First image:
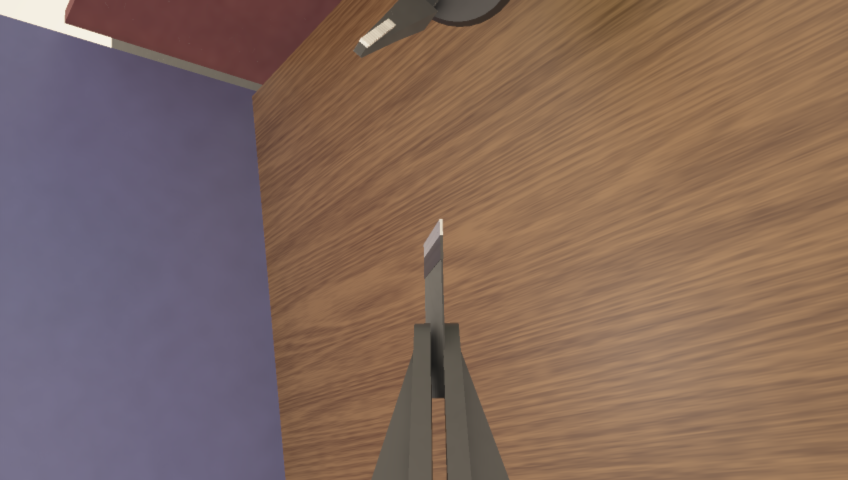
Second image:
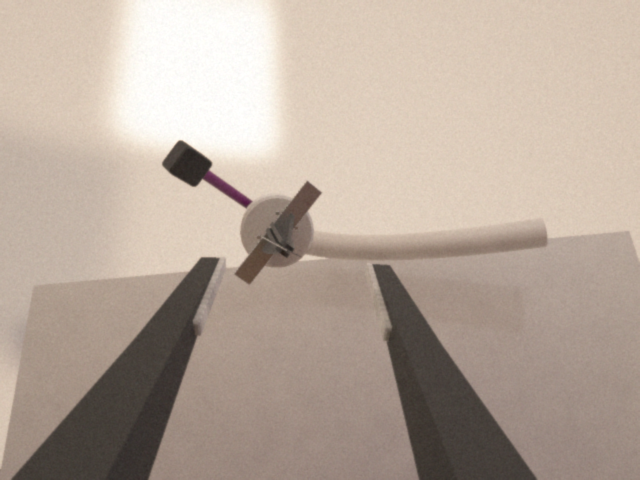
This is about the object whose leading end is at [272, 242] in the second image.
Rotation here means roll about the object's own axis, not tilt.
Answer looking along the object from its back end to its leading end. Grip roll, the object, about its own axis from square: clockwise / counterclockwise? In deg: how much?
Clockwise, 10.7 deg
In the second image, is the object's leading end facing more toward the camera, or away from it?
Toward
